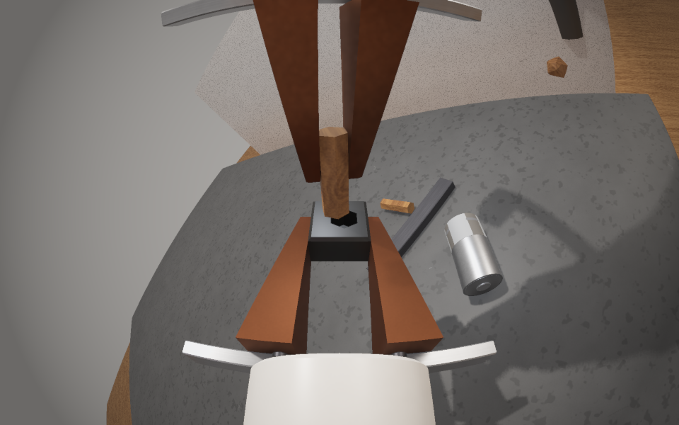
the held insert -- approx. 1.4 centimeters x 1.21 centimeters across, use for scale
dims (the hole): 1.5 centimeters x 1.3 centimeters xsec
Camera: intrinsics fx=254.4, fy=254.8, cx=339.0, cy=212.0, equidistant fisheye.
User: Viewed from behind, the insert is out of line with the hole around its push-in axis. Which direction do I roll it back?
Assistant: Clockwise
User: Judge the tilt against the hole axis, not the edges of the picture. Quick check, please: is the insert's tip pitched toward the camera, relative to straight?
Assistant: Yes
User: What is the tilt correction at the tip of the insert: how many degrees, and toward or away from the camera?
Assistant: 3° away from the camera
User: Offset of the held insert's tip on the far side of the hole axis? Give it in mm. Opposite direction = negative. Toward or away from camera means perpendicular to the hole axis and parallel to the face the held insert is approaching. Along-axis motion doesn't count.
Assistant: 3.2
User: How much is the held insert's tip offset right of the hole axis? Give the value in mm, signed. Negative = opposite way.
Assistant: -4.2
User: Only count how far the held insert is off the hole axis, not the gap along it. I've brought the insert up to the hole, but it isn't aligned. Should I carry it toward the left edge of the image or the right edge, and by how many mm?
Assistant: The right edge, 4.2 mm
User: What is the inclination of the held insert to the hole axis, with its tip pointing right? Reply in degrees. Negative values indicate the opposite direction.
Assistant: 2
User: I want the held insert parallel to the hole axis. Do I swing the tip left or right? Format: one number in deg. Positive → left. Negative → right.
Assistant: 2
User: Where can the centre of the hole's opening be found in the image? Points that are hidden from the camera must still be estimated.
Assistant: [343, 218]
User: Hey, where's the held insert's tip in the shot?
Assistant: [335, 210]
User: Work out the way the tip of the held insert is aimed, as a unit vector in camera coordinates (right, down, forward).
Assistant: [0.03, 0.80, 0.60]
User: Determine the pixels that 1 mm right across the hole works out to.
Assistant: 2.0
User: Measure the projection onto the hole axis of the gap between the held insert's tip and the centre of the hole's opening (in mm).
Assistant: 2.2 mm
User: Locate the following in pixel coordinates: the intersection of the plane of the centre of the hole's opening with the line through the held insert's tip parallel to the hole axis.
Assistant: [335, 213]
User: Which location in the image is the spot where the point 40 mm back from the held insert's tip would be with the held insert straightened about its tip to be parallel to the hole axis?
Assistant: [334, 135]
